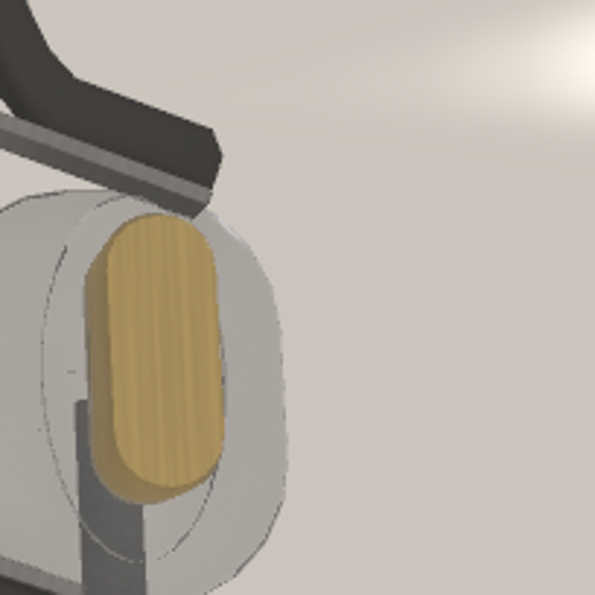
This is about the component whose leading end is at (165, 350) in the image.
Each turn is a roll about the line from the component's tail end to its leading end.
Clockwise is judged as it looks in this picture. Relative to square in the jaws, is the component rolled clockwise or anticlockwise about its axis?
anticlockwise

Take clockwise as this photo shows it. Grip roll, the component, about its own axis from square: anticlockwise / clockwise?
anticlockwise

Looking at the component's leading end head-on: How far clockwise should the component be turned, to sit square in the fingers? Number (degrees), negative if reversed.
21

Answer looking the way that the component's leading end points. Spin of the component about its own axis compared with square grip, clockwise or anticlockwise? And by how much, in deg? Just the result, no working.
clockwise, 21 degrees
